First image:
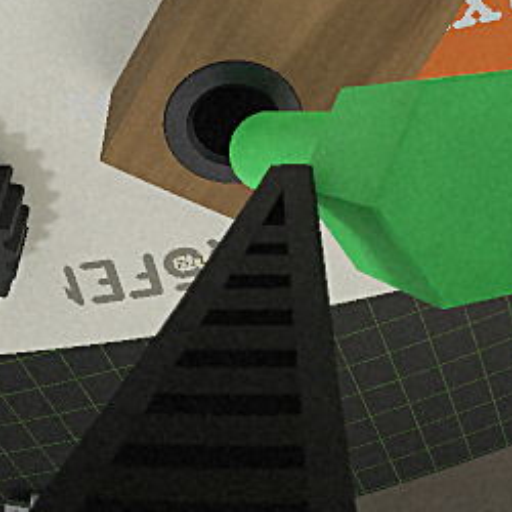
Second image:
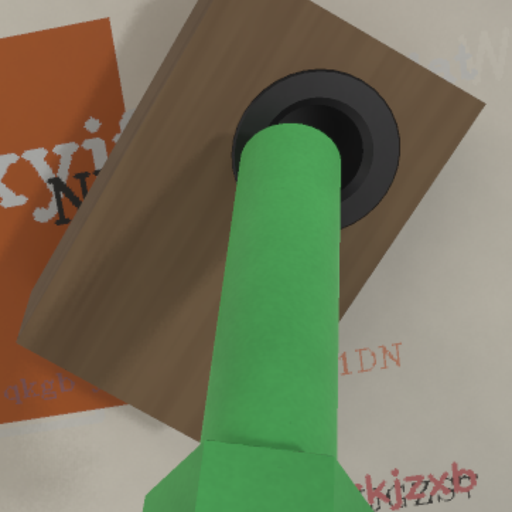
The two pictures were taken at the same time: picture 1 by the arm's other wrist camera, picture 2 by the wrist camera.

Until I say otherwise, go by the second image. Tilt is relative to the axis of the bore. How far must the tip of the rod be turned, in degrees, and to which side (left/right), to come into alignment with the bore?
9.8 degrees, left
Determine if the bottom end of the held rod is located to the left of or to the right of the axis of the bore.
Left
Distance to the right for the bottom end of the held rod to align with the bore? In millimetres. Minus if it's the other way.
7
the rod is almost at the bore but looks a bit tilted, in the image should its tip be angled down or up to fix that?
its tip should be angled down.
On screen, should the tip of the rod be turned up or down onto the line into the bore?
down
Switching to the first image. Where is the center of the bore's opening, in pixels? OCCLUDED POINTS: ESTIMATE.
(233, 125)
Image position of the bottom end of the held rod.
(269, 151)
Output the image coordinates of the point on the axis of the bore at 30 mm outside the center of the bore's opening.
(241, 199)
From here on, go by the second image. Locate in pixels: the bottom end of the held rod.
(289, 164)
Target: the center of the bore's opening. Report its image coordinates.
(316, 154)
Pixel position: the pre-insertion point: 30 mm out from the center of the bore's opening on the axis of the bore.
(354, 182)
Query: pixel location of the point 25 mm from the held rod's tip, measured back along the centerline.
(282, 258)
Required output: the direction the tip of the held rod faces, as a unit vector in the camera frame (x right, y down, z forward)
[0.22, -0.65, 0.72]
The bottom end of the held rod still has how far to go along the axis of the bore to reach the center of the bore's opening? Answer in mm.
12 mm
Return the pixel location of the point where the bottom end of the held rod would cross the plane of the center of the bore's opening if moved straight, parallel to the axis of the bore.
(278, 154)
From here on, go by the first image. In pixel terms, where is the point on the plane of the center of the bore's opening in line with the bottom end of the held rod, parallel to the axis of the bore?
(265, 124)
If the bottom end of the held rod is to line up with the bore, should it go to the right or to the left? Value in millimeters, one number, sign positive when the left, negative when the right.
7
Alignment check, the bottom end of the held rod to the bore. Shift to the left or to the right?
Left
